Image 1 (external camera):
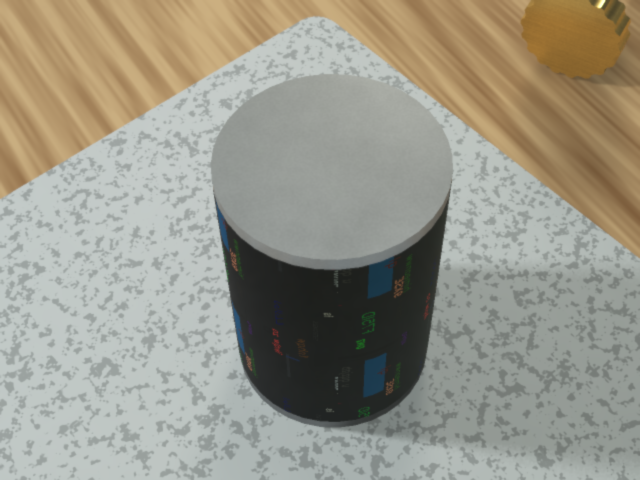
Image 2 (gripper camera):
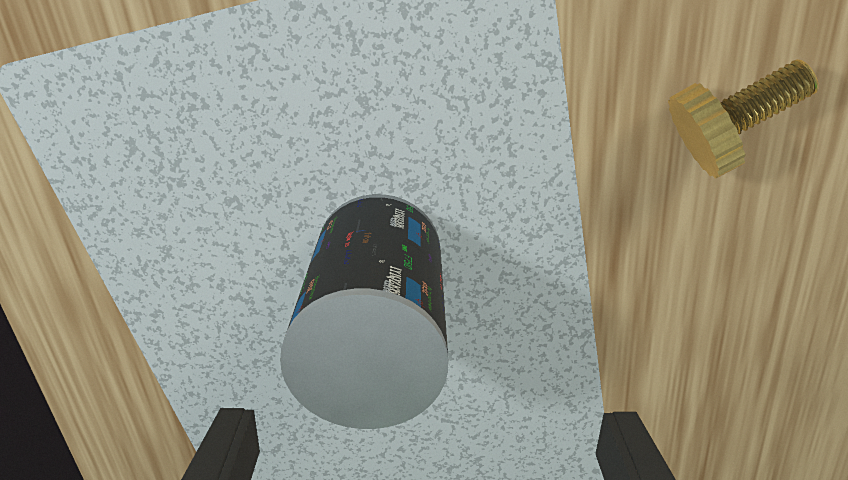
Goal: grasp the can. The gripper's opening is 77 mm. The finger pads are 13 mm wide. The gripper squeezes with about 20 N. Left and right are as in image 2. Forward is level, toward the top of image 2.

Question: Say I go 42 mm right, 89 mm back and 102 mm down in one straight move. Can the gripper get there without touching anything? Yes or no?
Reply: Yes
